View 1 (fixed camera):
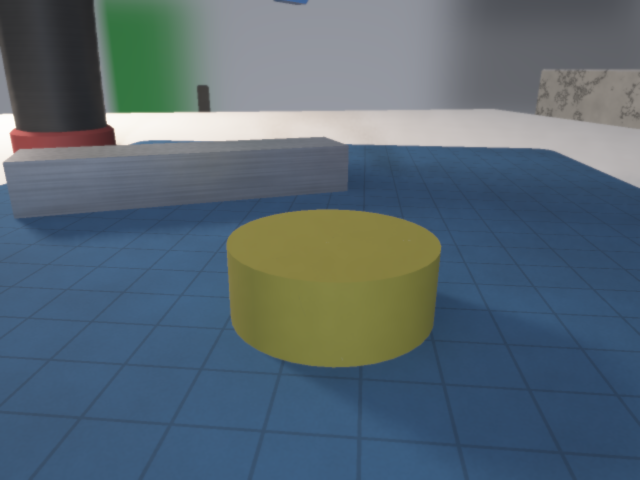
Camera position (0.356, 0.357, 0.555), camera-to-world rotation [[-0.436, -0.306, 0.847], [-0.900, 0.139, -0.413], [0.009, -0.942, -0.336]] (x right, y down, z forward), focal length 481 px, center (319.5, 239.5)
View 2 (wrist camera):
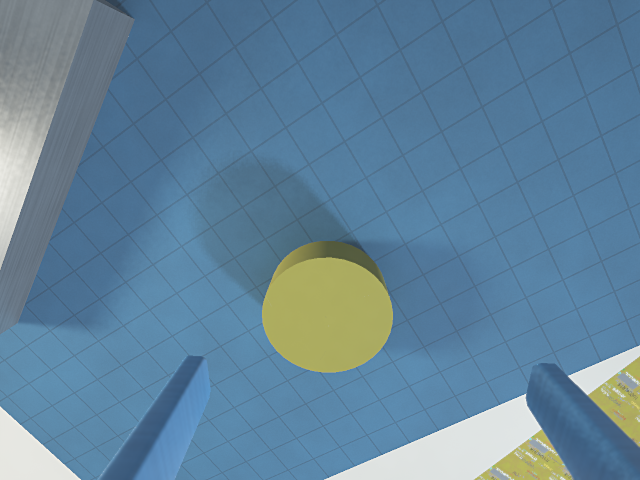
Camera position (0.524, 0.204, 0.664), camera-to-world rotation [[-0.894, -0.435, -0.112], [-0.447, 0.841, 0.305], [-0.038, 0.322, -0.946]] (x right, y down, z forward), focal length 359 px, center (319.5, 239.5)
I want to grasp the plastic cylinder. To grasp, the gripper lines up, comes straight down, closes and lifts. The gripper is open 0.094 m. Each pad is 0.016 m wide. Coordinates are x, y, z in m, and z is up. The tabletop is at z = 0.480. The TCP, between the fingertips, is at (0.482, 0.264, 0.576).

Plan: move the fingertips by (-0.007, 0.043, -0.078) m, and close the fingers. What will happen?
It's held firmly, and lifts cleanly.
